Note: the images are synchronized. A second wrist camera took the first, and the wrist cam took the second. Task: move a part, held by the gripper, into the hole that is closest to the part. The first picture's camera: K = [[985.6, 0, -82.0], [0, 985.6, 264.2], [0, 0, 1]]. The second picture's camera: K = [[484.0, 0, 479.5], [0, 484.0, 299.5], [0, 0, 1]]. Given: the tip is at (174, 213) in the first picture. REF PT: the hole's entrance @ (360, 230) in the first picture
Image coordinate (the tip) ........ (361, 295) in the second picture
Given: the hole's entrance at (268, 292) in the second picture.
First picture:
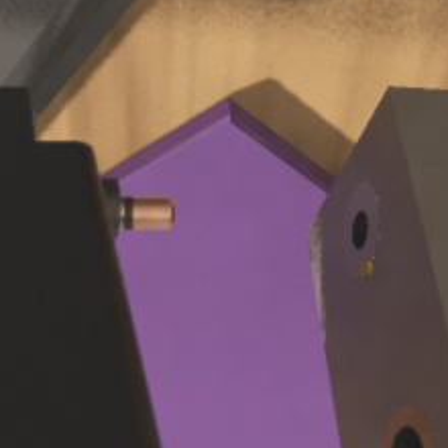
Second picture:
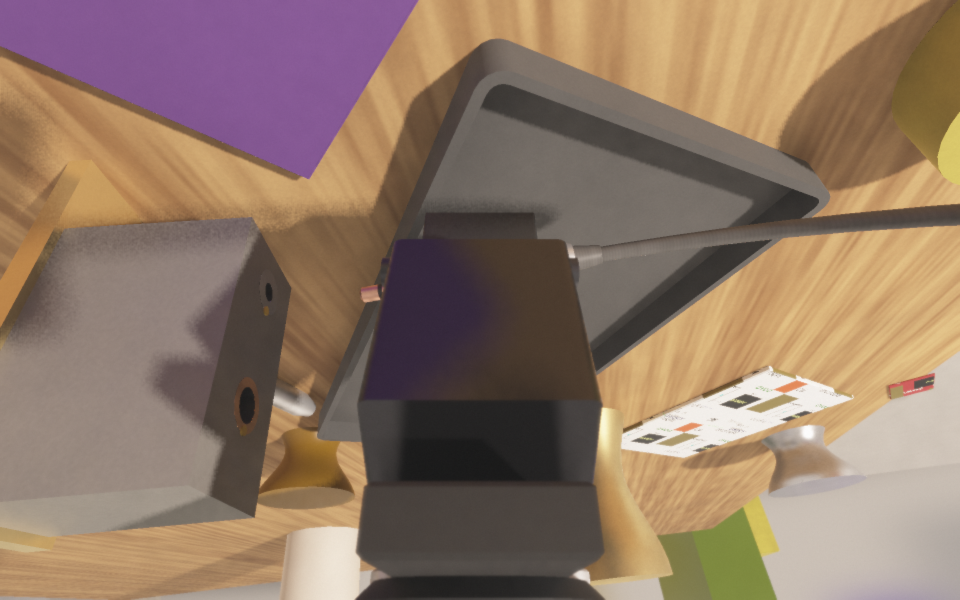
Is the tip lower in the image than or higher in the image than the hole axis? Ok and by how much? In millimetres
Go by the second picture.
lower, 2 mm
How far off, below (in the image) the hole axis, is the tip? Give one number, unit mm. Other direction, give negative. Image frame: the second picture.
2
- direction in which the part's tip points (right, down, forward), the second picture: [-0.98, 0.17, 0.06]
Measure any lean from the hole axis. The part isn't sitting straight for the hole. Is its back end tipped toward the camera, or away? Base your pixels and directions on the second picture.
Toward
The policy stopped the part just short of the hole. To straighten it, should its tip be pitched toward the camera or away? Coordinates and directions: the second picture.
Its tip should be pitched toward the camera.
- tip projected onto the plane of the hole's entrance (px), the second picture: (271, 301)
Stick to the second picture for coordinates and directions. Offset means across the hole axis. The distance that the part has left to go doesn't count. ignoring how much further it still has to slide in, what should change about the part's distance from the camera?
make it closer
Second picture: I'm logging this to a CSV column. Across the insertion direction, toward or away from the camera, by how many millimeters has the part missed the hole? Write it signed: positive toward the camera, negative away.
-1
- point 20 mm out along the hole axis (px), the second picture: (360, 285)
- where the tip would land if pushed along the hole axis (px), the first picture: (369, 227)
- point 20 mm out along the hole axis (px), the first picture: (168, 216)
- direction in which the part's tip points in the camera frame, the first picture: [0.98, 0.01, -0.18]
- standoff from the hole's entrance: 20 mm
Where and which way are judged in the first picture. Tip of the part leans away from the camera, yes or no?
No
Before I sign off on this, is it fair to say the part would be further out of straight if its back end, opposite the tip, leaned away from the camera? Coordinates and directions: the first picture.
Yes
